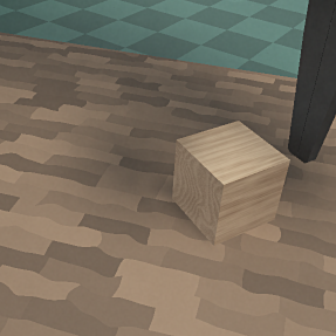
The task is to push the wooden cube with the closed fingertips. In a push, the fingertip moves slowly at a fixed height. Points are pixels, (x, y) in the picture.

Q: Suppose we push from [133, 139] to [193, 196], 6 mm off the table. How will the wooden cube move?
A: It slides, and turns counterclockwise by about 25° (seen from above).
